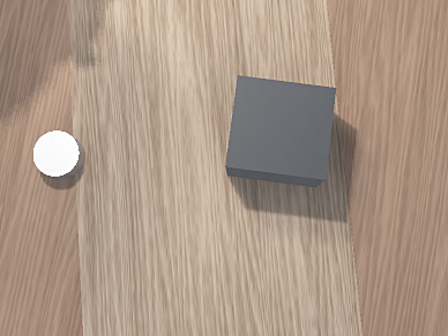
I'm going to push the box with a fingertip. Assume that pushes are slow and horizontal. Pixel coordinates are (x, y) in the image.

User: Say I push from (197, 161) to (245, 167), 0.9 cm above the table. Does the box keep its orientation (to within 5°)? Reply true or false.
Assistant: false
